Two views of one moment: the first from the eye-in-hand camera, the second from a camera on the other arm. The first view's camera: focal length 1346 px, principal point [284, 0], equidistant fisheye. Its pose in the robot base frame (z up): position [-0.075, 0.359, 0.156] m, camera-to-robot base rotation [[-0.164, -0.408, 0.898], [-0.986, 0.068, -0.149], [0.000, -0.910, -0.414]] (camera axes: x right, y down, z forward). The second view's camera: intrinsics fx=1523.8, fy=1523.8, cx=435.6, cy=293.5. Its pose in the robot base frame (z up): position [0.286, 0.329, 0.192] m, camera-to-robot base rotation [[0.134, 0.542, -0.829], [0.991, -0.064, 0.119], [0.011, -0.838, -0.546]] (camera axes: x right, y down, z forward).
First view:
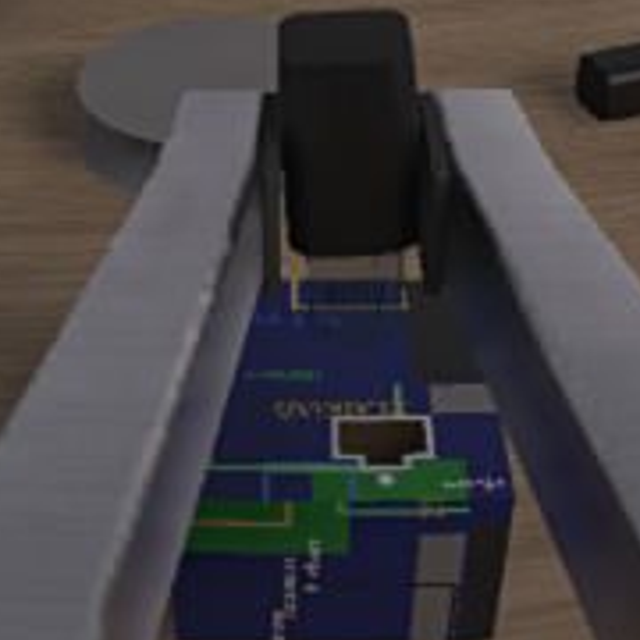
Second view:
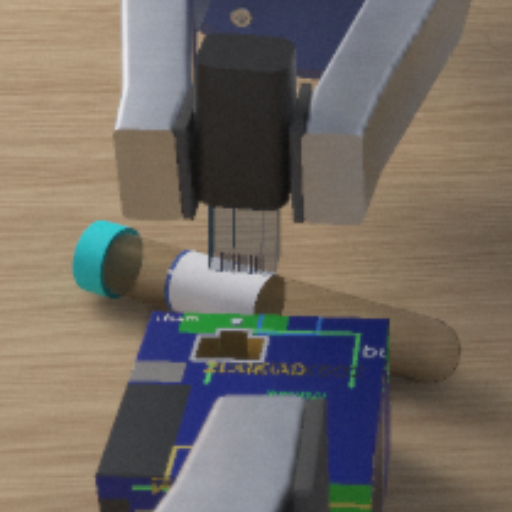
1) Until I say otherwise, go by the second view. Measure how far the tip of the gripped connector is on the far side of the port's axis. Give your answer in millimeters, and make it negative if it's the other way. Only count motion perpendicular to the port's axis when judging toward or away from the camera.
-2
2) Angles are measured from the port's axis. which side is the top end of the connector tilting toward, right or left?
right
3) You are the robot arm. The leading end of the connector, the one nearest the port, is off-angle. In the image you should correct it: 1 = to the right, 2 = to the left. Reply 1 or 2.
1
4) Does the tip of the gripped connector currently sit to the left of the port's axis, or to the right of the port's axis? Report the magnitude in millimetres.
4 mm right
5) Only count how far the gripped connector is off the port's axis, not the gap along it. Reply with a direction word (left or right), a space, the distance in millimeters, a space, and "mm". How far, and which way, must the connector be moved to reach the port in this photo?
left 4 mm
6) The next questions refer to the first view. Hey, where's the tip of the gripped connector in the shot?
[357, 322]
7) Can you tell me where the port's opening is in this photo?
[382, 437]
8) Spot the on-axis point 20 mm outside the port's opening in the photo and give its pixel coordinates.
[389, 321]
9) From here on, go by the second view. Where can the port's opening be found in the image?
[230, 348]
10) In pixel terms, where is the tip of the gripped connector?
[244, 264]
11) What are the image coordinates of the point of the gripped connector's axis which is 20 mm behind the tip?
[245, 163]
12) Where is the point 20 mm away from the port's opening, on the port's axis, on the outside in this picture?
[222, 255]
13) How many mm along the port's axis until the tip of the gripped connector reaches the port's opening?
19 mm
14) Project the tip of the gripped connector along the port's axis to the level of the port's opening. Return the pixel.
[250, 352]
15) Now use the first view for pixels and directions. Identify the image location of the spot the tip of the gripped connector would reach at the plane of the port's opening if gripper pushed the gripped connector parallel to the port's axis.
[352, 431]
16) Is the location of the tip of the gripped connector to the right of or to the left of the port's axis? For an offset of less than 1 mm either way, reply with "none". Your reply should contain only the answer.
Left
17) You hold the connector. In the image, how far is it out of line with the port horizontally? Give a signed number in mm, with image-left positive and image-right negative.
+4 mm
